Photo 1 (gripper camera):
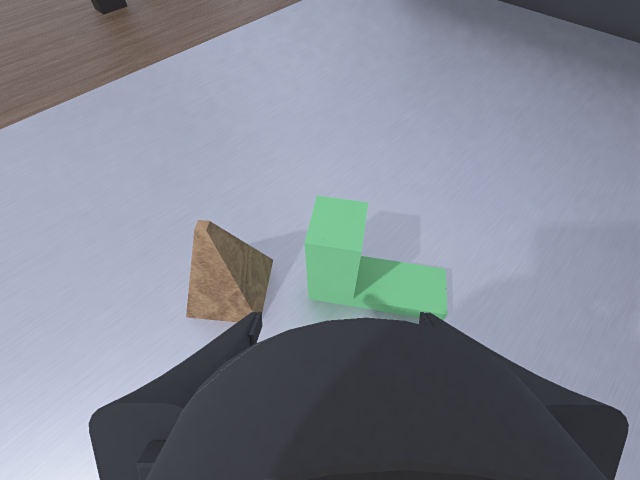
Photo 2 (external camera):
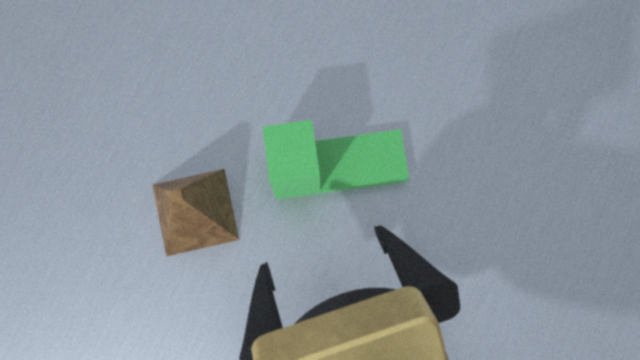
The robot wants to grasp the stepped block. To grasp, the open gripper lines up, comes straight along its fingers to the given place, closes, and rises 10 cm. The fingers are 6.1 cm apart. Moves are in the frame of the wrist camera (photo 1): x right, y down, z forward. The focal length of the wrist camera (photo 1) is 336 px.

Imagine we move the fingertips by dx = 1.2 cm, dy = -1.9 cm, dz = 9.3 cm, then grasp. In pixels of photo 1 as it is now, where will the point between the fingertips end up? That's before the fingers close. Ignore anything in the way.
(350, 257)

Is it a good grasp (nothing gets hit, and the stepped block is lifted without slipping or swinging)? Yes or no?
Yes

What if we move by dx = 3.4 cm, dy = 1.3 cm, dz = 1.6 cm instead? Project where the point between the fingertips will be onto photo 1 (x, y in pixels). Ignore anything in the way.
(417, 339)

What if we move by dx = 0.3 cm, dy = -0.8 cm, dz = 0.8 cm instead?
(346, 294)

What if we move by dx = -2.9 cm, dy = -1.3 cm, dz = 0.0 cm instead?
(266, 286)

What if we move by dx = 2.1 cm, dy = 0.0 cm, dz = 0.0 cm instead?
(395, 318)
